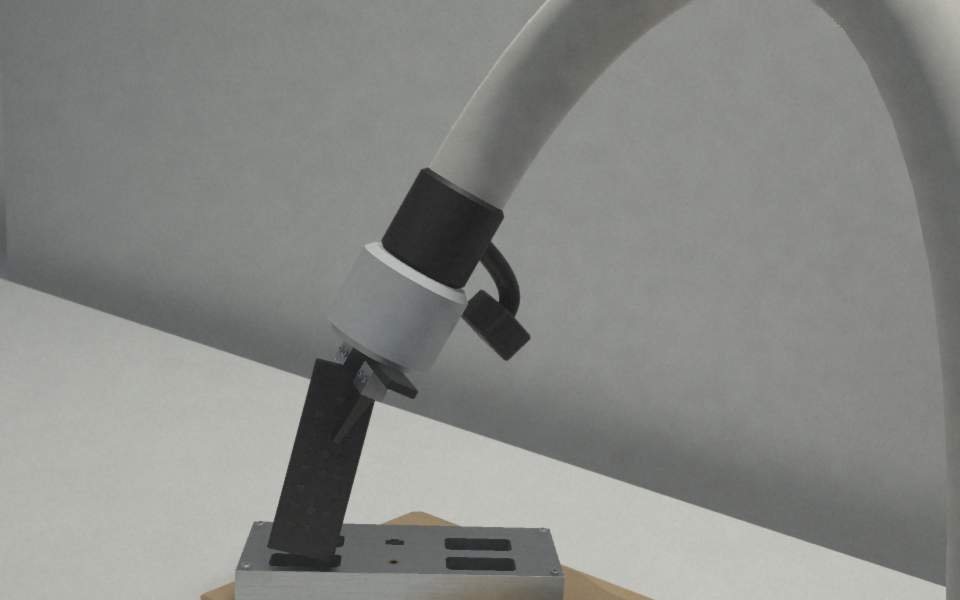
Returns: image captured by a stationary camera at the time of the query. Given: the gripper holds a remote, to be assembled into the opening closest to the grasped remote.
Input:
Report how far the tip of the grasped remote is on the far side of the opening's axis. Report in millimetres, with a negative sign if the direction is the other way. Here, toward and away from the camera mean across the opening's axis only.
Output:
0.7

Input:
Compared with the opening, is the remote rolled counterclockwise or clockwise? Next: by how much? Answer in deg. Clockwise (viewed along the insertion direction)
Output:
counterclockwise, 2°

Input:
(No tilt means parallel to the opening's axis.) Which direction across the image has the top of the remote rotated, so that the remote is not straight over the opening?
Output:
Right

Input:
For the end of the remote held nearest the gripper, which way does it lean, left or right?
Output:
right

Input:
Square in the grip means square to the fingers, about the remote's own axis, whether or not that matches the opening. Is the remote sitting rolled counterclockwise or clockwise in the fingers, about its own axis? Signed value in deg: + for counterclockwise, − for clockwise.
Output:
-21

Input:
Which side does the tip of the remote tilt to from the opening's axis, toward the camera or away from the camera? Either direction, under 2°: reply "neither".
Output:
toward

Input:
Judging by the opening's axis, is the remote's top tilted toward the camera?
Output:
no

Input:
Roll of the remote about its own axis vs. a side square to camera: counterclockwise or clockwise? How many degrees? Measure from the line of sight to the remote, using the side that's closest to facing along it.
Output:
counterclockwise, 1°

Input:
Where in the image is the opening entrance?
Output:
(305,560)

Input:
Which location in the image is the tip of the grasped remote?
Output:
(300,551)

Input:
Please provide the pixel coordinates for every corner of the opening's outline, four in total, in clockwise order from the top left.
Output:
(271,553), (342,554), (340,567), (267,566)

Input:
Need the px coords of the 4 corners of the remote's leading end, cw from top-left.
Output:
(268,540), (333,555), (332,562), (266,547)

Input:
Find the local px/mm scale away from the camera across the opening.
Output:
0.7

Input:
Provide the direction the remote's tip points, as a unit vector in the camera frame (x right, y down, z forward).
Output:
[-0.26, 0.97, 0.03]

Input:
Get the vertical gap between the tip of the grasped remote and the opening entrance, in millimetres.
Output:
5.6 mm

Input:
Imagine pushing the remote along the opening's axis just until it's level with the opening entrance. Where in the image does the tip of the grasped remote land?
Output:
(300,559)

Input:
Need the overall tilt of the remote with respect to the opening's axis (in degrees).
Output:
15°
